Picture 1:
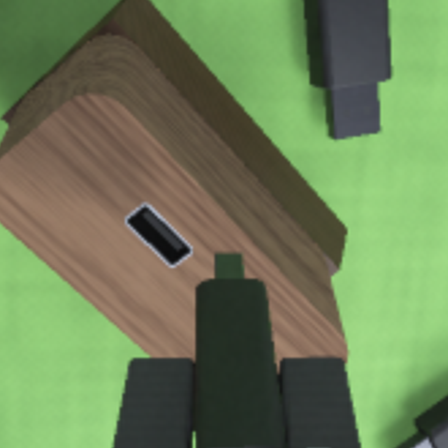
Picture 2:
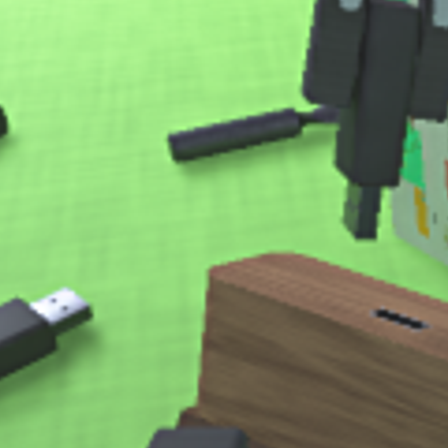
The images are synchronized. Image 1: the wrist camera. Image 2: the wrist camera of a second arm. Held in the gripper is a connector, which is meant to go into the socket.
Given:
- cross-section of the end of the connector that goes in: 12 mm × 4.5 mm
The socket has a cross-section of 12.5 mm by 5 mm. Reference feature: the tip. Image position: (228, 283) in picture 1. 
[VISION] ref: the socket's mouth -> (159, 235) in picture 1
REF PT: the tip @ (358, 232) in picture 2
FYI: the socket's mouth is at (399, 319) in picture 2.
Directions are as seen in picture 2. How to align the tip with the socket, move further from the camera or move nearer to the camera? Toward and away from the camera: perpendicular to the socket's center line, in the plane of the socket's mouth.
further

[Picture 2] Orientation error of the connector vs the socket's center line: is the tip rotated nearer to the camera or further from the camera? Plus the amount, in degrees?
0 deg

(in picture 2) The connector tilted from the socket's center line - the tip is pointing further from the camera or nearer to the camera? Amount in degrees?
0 deg

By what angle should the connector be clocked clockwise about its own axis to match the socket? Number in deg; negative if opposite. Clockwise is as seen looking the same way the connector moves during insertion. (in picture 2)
-40

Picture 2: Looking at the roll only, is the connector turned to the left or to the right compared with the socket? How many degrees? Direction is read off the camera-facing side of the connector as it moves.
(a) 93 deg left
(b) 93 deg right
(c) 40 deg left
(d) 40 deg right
c

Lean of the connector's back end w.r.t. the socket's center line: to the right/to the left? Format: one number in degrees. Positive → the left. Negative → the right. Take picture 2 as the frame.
0

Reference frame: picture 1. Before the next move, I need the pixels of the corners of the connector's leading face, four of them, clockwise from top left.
(214, 251), (242, 251), (242, 314), (214, 315)

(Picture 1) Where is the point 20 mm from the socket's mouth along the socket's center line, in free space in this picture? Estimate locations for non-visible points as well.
(154, 296)

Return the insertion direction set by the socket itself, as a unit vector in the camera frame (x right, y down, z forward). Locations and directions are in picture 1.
[-0.08, -0.51, 0.86]

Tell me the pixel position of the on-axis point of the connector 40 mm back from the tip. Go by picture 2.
(382, 39)

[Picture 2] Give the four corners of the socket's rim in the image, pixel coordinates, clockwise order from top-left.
(369, 313), (383, 309), (430, 325), (417, 330)

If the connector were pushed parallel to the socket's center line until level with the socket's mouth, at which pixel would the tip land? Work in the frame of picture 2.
(347, 321)

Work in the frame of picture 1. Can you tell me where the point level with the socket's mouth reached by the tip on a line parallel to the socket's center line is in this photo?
(225, 226)
